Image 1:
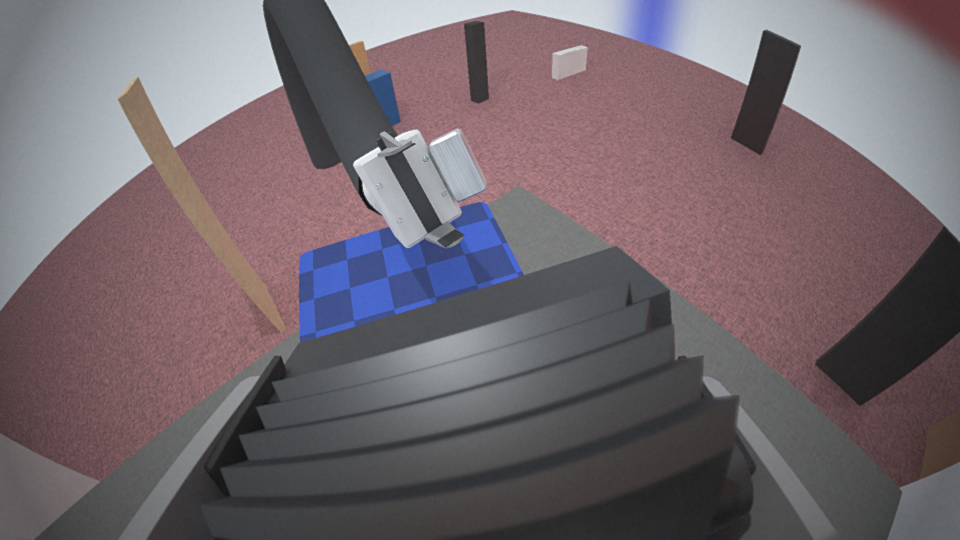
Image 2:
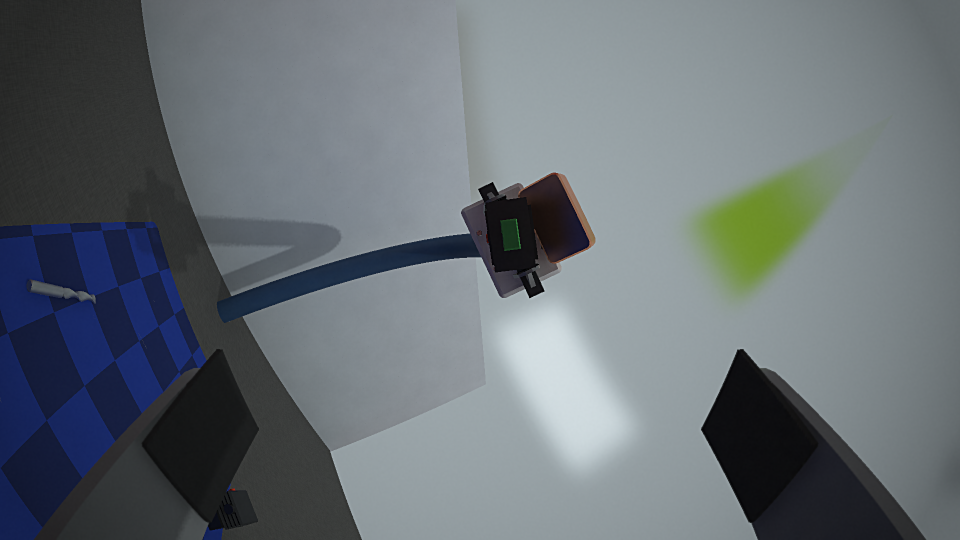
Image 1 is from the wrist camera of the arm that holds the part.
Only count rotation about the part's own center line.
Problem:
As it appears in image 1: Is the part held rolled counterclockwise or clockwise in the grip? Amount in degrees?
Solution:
Counterclockwise, 17.5°

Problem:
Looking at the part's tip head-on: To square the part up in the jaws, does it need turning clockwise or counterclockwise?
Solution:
Counterclockwise

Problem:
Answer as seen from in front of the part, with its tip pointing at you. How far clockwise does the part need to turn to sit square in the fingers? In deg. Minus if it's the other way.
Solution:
-17.5
